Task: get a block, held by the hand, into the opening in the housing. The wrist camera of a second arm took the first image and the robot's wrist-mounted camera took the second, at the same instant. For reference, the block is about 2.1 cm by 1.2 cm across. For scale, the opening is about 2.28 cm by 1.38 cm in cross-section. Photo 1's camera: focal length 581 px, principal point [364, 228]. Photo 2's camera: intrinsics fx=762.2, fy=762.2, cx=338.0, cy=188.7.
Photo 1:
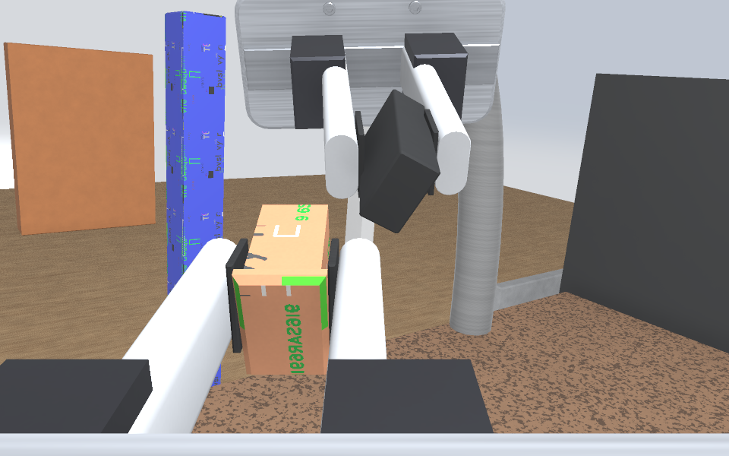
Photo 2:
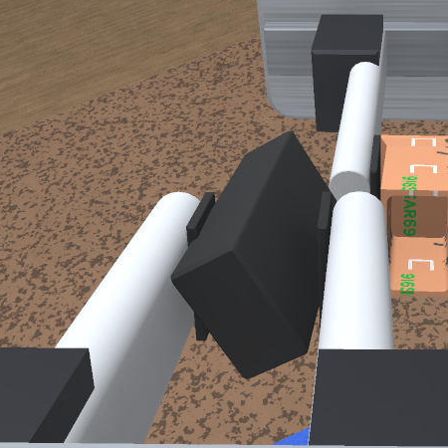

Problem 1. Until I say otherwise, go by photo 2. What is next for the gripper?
Turn the block 30° clockwise, as seen from its rear end. Move the block 28.4 mm to the right and 9.4 mm away from the viewer. Then push it straight in.
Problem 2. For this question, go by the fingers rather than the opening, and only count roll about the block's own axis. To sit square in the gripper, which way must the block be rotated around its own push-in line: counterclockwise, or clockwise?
It must be rotated clockwise, by 30 degrees.
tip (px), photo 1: [399, 194]
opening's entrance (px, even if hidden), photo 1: [298, 246]
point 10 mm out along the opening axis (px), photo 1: [301, 226]
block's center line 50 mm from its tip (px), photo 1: [392, 124]
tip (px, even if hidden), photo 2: [294, 183]
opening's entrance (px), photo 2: [418, 244]
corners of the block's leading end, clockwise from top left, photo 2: [247, 155], [290, 131], [340, 210], [297, 231]
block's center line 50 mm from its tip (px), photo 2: [239, 316]
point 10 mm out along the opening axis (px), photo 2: [418, 266]
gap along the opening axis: 2.0 mm
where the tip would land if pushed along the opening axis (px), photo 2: [295, 179]
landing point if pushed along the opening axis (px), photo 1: [399, 198]
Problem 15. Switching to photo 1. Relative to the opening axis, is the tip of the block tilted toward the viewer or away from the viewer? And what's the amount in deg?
toward, 1°
